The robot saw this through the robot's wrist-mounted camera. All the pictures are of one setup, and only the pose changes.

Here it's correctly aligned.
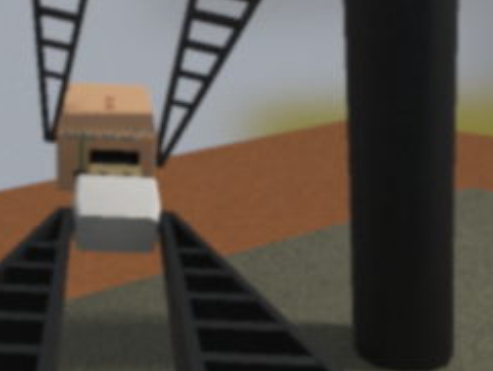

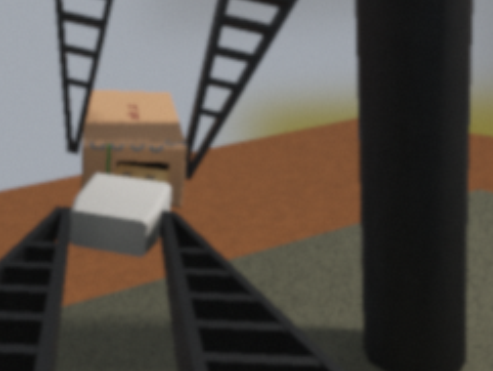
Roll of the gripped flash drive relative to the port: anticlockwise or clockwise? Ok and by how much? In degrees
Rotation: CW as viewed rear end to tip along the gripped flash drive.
0.0 degrees

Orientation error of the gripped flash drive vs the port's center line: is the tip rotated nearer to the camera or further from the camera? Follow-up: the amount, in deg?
further, 2.7 degrees

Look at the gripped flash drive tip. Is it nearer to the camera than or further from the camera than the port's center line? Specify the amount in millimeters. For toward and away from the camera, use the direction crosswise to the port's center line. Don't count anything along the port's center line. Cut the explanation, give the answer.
nearer, 0.1 mm

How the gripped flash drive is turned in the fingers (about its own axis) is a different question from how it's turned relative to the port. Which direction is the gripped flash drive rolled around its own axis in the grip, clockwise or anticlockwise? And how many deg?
0.0 degrees

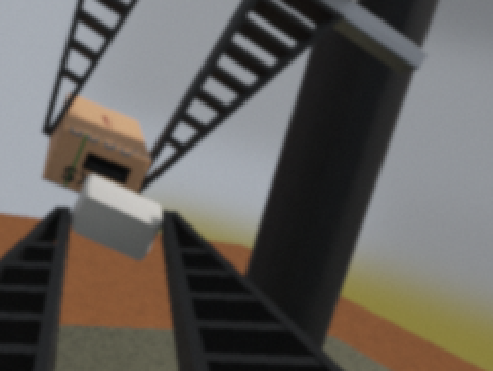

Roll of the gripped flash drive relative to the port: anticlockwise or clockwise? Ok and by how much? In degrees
clockwise, 0.9 degrees

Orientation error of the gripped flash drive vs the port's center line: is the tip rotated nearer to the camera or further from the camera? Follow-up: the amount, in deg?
further, 6.9 degrees

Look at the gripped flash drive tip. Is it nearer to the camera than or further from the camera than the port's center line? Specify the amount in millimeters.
further, 1.5 mm

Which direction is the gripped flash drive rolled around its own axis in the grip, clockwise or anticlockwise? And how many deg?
clockwise, 21.8 degrees
